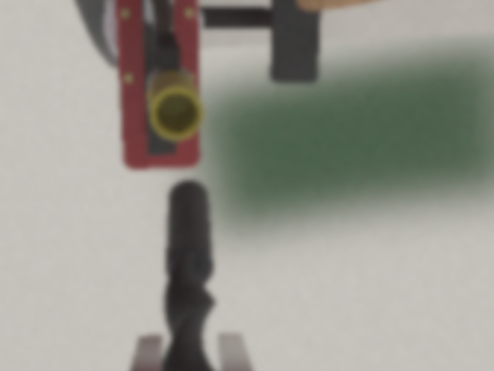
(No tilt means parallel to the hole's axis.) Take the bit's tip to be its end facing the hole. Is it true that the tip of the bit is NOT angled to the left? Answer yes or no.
yes
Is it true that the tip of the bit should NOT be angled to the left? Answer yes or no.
no
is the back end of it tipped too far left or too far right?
left
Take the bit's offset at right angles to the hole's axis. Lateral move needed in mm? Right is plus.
2.6 mm
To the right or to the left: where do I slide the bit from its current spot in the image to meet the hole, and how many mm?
To the right, 2.6 mm
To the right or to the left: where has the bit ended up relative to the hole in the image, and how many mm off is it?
To the left, 2.6 mm
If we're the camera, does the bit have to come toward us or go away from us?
toward us
